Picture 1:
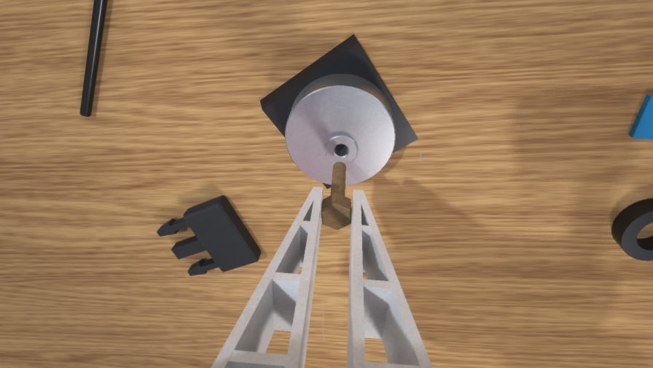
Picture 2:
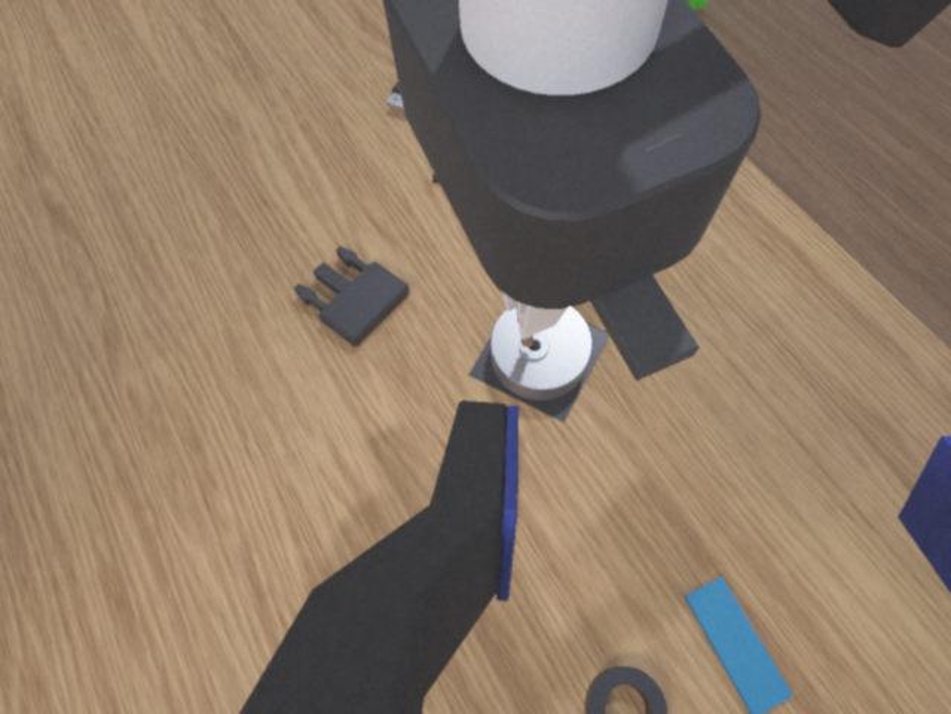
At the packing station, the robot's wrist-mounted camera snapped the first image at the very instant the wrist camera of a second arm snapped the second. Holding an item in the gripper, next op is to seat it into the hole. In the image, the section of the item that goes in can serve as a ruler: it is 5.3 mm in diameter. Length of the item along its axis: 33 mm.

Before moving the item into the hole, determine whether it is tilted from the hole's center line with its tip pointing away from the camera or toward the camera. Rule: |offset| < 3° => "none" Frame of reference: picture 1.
none
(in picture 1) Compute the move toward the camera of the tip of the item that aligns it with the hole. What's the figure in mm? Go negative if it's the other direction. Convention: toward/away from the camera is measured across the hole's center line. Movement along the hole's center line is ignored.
4
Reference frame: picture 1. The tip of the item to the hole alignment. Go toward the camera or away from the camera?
toward
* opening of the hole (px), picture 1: [341, 150]
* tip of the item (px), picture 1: [339, 167]
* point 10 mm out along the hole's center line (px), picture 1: [340, 162]
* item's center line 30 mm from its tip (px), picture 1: [336, 212]
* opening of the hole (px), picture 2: [534, 345]
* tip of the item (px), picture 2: [526, 342]
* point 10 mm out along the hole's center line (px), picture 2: [535, 335]
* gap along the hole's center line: 7 mm
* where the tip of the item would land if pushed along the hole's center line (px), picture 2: [526, 348]
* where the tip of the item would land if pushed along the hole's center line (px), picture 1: [340, 159]
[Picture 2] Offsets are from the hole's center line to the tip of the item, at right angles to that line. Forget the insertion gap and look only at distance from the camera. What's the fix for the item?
Move it away from the camera.
